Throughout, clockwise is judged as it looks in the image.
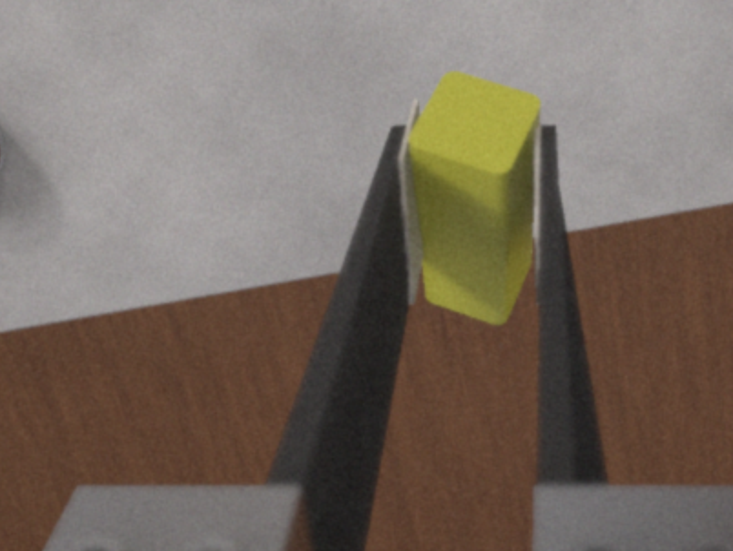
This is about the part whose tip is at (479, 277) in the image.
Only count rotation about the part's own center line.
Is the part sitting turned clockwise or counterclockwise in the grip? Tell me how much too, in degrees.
Clockwise, 20°
